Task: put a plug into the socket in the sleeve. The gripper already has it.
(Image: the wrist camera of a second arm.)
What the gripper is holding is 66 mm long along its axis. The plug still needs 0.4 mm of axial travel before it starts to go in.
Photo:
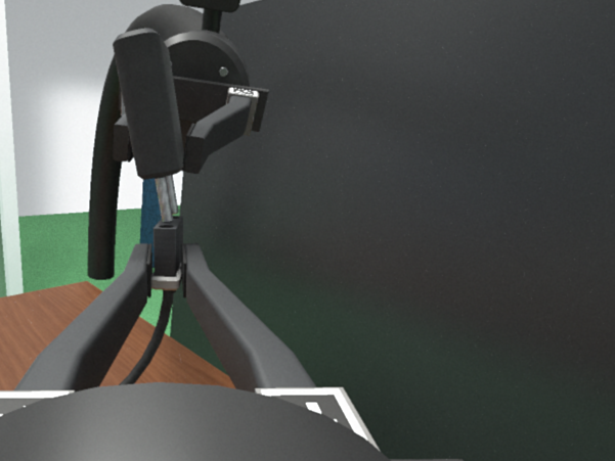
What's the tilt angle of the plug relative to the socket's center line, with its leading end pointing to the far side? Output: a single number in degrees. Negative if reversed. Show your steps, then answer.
If it were straight, the plug would be seen about 80° from end-on
It's seen about 81° from end-on
Its back end leans 81 - 80 = 1° to the far side, so its leading end points to the near side
Final answer: -1
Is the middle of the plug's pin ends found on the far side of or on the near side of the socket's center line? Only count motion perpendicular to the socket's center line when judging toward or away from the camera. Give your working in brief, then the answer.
Leading end at x=171, y=217, socket at x=169, y=221
Gap along the axis ≈ 0.4 mm
Pushed straight in, it lands at x=171, y=218
Its miss has a component of 3.2 px to the far side
Scale that way ≈ 0.46 px/mm
Offset = 3.2 / 0.46 = 7.0 mm
Final answer: far side
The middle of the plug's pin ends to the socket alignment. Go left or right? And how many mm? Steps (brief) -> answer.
Leading end at x=171, y=217, socket at x=169, y=221
Gap along the axis ≈ 0.4 mm
Pushed straight in, it lands at x=171, y=218
Its miss has a component of 1.6 px right
Scale that way ≈ 2.44 px/mm
Offset = 1.6 / 2.44 = 0.7 mm
Final answer: left, 0.7 mm
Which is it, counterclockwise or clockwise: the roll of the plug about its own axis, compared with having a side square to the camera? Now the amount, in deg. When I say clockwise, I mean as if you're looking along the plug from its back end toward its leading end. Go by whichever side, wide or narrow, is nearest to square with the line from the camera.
clockwise, 9°
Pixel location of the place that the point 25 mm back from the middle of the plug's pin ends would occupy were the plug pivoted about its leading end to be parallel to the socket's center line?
x=171, y=155
